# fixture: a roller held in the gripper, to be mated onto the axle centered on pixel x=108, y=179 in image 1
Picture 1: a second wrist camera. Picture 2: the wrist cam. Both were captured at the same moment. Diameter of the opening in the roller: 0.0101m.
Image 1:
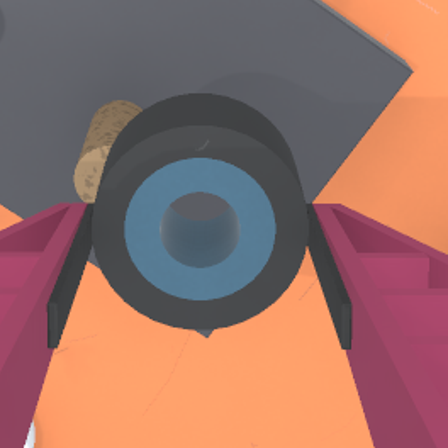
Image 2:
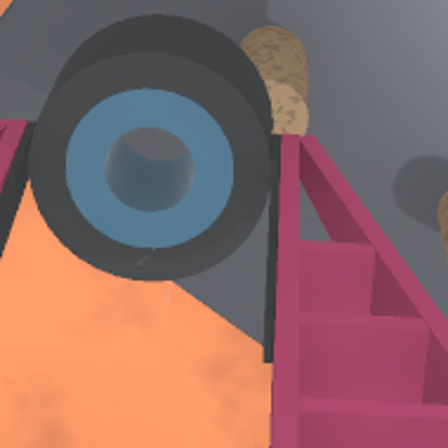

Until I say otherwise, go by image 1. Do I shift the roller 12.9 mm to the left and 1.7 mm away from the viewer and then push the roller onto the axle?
Yes. It's already straight, so go ahead.
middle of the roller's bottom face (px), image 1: [200, 186]
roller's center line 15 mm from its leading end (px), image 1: [200, 223]
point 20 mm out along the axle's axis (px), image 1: [96, 228]
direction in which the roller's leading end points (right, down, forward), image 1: [0.00, -0.27, 0.96]
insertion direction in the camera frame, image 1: [0.00, -0.27, 0.96]
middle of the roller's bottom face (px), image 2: [161, 121]
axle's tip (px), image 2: [268, 118]
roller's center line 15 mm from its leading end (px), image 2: [151, 162]
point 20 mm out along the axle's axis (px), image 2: [265, 172]
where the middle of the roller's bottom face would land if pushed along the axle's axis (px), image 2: [163, 113]
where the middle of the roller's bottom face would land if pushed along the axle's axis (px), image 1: [200, 179]
